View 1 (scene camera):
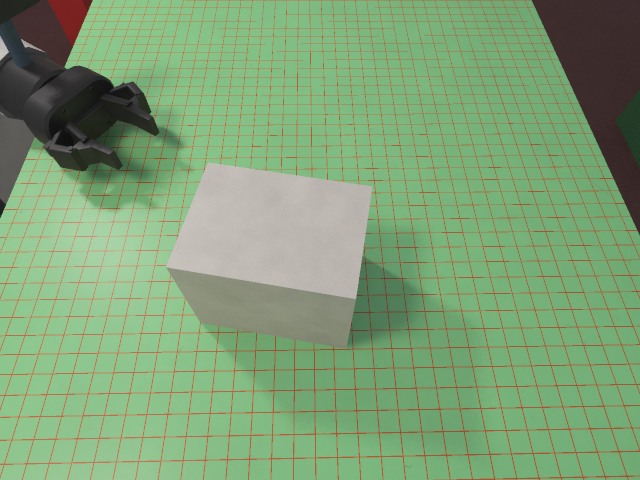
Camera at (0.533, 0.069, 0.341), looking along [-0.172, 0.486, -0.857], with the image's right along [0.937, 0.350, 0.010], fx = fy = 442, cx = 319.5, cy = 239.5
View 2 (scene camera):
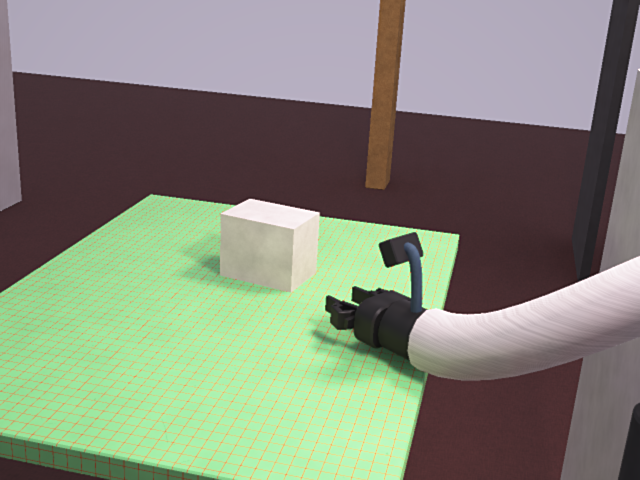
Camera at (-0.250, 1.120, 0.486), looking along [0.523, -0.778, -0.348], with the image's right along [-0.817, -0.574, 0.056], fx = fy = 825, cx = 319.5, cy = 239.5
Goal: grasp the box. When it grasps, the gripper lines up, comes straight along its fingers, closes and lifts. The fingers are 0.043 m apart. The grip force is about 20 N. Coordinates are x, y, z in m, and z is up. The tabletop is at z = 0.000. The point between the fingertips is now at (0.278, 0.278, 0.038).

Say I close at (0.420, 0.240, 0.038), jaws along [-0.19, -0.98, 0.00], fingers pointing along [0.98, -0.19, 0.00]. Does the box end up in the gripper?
No.
